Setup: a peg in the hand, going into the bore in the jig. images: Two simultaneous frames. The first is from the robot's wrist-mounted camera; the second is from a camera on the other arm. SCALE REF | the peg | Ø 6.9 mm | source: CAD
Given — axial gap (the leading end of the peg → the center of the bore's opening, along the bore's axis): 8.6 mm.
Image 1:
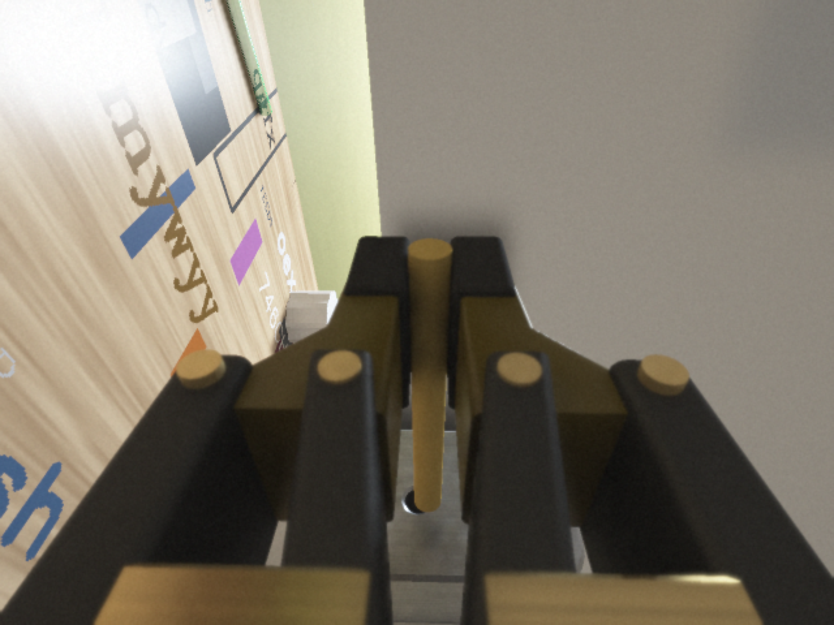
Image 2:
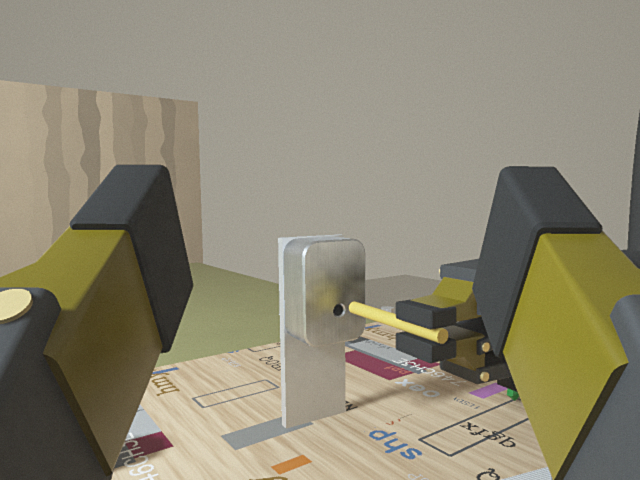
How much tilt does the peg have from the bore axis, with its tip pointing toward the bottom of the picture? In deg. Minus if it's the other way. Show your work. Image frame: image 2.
Tip at (353, 307)
50 mm back along its center line: (410, 325)
If it were straight, that would be at (410, 325)
The difference has a component of 0.0 px toward the top of the picture
At about 2.01 px/mm, that's 0.0 / 2.01 = 0.0 mm
Its tail end leans asin(0.0 / 50) = 0° that way
Answer: 0
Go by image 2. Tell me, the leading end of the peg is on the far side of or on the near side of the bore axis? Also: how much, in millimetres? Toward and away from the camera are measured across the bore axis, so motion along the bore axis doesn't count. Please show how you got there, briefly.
Image 2: tip at (353, 307), bore at (339, 310)
Image 1: tip at (427, 499), bore at (417, 499)
Let g be the gap along the axis, d the offset away from image 2's camera, and s the offset downward in image 2
s ≈ -4.4 mm
In image 2 it looks 7.6 mm out along the axis: 0.57 g + 0.82 d + 0.01 s = 7.6
In image 1 it looks 0.0 mm out along the axis: 0.5 g - 0.79 d + 0.36 s = 0.0
Solving: g = 8.5 mm, d = 3.4 mm
Answer: far side, 3.4 mm
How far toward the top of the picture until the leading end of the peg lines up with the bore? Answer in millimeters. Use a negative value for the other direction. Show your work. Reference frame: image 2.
Tip at (353, 307), bore at (339, 310)
Gap along the axis ≈ 8.6 mm
Pushed straight in, it lands at (345, 304)
Its miss has a component of 7.4 px toward the top of the picture
Scale that way ≈ 1.67 px/mm
Offset = 7.4 / 1.67 = 4.4 mm
Answer: -4.4
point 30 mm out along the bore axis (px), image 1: (416, 429)
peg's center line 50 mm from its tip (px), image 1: (429, 353)
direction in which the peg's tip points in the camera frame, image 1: [0.01, 0.81, 0.59]
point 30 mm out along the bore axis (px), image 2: (368, 320)
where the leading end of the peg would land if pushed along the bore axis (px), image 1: (427, 516)
